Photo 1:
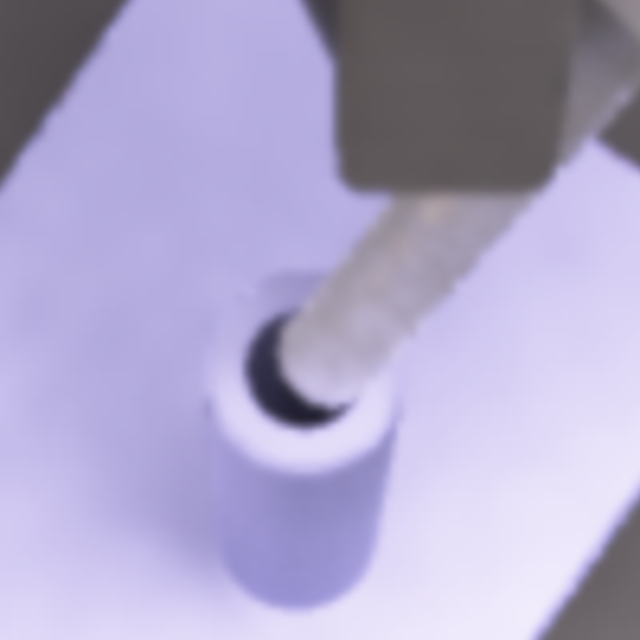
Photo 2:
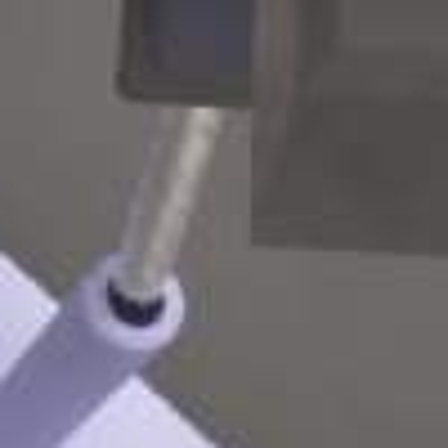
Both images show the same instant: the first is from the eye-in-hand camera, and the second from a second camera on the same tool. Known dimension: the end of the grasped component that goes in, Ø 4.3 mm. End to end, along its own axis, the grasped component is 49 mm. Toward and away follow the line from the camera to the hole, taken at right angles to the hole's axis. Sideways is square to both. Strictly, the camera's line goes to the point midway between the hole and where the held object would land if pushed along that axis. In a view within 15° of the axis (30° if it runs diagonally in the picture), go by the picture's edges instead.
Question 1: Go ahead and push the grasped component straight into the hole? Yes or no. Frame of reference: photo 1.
No. Tilt the grasped component's rear end 18 degrees left and 8 degrees down in the image, pivoting on its lower end. Shift the grasped component 0.8 mm left. Then guide it straight in.
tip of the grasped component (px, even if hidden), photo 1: (322, 362)
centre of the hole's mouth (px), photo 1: (304, 369)
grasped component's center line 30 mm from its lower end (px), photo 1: (608, 27)
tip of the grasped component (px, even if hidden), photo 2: (138, 286)
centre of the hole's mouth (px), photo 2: (136, 298)
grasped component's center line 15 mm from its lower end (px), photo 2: (180, 150)
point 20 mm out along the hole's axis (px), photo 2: (234, 190)
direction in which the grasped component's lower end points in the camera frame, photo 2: [-0.15, 0.56, 0.82]
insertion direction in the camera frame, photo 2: [-0.28, 0.25, 0.93]
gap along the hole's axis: 0.7 mm
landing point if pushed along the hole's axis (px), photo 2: (135, 290)
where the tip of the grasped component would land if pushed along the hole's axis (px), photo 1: (322, 366)
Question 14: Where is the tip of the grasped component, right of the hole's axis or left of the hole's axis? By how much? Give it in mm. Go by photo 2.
left, 0.5 mm
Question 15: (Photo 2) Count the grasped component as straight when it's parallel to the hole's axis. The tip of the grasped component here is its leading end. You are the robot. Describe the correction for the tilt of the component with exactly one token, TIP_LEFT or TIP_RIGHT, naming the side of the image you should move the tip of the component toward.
TIP_LEFT
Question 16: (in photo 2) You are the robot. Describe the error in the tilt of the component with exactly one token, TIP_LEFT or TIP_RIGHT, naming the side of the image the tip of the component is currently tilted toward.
TIP_RIGHT
